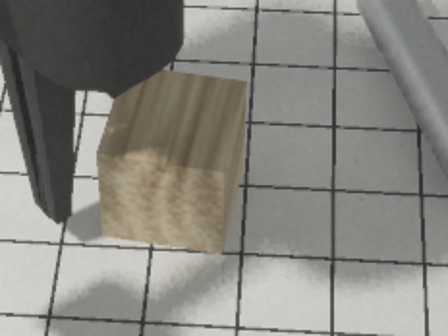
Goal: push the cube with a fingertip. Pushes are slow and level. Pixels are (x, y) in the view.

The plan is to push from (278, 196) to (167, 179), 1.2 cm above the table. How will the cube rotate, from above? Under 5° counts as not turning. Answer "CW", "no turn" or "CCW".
no turn
